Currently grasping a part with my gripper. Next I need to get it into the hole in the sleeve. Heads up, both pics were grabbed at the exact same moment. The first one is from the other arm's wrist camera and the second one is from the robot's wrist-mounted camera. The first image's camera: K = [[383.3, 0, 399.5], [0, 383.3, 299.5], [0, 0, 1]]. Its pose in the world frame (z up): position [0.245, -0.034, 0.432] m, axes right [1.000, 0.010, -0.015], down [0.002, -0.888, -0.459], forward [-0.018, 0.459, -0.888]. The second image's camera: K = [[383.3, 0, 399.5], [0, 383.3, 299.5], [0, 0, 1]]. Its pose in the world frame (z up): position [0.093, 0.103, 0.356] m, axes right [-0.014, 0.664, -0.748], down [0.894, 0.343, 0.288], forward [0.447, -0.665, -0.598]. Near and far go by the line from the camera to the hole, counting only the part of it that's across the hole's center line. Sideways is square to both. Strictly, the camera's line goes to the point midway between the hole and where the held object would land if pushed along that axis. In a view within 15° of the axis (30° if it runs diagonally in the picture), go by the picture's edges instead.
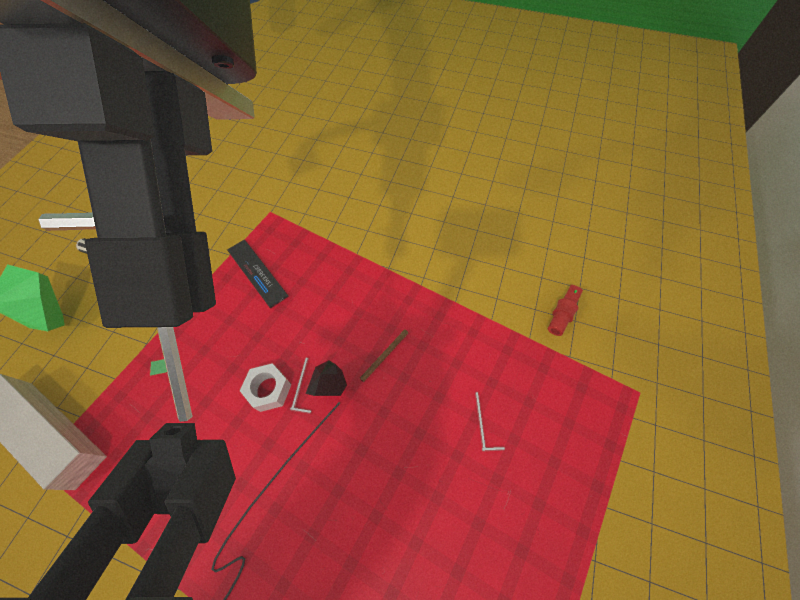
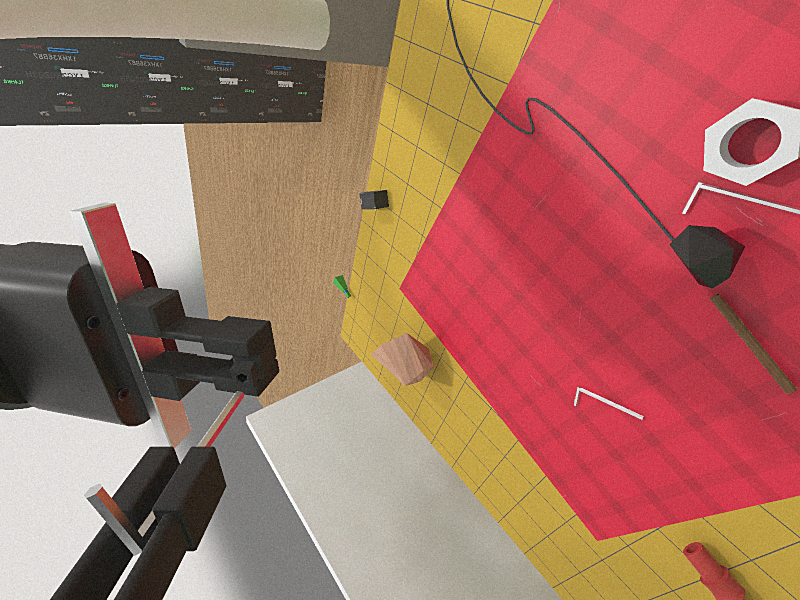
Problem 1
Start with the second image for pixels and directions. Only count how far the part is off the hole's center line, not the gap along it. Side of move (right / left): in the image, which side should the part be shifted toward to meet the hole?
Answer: Left
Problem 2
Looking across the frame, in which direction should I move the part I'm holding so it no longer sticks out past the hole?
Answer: To the left.
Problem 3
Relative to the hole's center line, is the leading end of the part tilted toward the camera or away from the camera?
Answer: toward
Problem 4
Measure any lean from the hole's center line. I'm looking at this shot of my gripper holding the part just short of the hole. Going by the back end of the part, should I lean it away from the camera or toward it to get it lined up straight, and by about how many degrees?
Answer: Toward the camera, 3°
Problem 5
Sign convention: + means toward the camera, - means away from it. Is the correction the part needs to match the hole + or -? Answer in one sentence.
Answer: The correction is +.
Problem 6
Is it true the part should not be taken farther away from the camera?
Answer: Yes
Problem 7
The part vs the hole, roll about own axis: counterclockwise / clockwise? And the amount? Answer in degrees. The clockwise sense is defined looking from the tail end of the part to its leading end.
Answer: Unclear from this view: somewhere between 5 deg counterclockwise and 34 deg counterclockwise. I'd look again from closer, or from another side.
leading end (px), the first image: (185, 418)
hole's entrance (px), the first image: (172, 430)
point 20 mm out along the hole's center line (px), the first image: (161, 362)
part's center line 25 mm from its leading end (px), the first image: (166, 334)
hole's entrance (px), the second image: (242, 378)
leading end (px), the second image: (239, 394)
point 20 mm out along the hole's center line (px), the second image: (218, 418)
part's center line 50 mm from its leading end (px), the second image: (144, 530)
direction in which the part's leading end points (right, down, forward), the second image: [0.09, -0.45, 0.89]
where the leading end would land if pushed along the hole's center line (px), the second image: (243, 387)
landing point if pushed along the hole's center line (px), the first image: (187, 430)
